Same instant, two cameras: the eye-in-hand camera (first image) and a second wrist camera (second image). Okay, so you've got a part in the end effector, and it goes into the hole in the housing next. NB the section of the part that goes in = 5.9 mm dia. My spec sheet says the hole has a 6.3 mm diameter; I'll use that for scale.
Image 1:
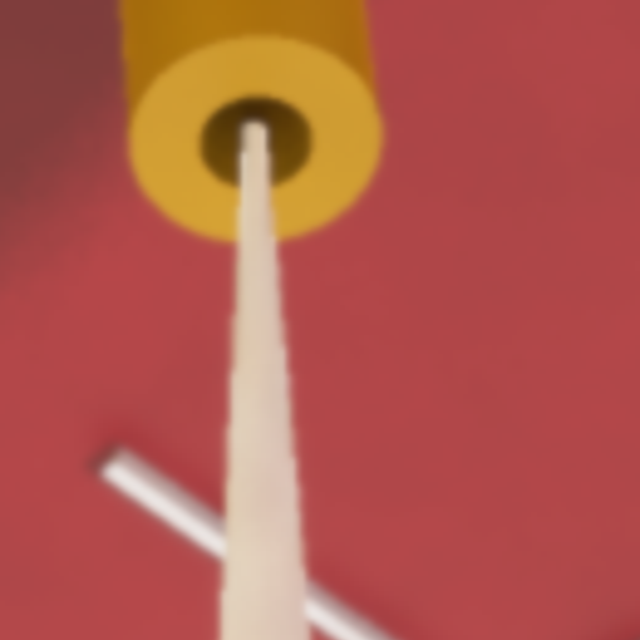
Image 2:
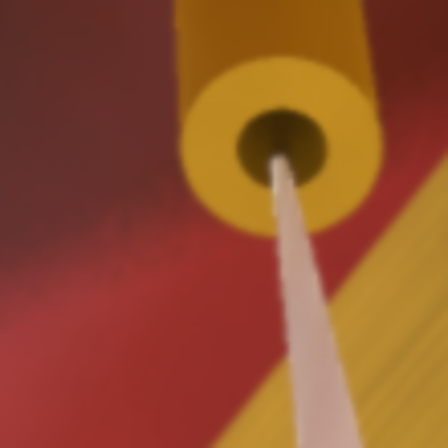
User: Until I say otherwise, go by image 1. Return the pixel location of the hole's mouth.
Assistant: (256, 143)

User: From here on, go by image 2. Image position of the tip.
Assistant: (279, 164)

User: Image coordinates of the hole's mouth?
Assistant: (282, 149)

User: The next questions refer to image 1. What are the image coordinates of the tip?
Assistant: (254, 131)

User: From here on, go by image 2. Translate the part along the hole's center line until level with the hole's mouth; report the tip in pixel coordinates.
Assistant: (279, 162)

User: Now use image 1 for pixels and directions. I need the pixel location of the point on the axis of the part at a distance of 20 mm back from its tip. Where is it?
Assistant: (260, 398)

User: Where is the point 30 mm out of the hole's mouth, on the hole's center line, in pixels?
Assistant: (296, 560)

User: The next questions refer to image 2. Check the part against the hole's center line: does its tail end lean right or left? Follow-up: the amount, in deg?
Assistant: 3 degrees right

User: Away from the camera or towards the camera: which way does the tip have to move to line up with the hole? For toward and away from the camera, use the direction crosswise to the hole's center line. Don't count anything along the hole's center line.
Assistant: Towards

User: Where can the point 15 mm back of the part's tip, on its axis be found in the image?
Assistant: (302, 294)

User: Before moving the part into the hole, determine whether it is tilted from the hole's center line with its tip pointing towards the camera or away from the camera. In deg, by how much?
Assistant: 1 degree towards

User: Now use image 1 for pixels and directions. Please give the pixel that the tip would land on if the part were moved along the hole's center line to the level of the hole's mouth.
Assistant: (254, 128)

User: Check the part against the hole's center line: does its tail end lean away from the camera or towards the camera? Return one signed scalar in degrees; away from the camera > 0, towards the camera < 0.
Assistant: 0
